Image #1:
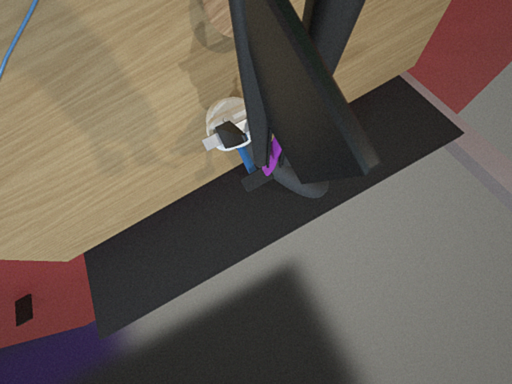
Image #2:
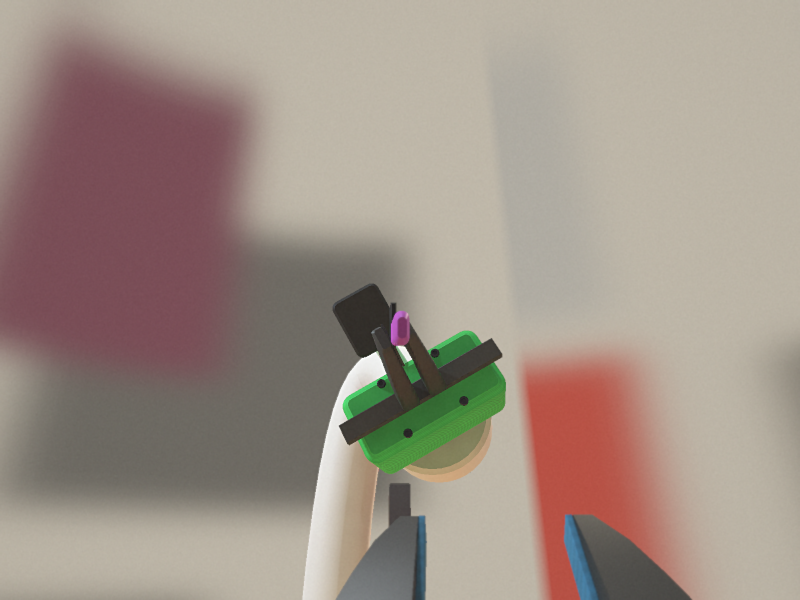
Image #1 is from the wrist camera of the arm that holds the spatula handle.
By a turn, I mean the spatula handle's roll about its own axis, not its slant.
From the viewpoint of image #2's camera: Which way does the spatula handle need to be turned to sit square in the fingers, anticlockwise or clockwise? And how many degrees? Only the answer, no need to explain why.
Anticlockwise, 30 deg

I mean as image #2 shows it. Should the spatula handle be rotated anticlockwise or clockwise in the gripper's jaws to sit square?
Anticlockwise

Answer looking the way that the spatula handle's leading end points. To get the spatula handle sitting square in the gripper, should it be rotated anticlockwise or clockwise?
Clockwise
